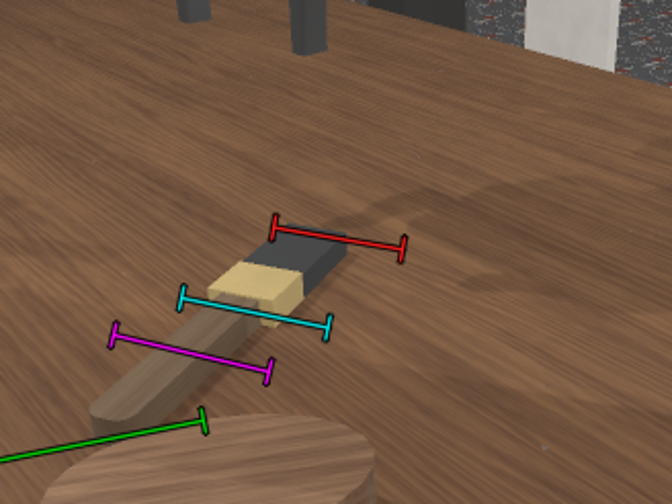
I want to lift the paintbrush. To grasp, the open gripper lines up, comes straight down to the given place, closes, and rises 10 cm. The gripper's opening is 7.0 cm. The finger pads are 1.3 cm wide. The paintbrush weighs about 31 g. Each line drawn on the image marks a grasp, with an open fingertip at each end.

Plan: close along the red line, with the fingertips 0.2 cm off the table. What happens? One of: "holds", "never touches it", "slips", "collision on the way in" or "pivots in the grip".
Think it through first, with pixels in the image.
Open fingertips: (273, 227) and (402, 249)
Way in: clear.
Between the pads: nothing. They close 0.4 cm to the side of it.
Answer: never touches it
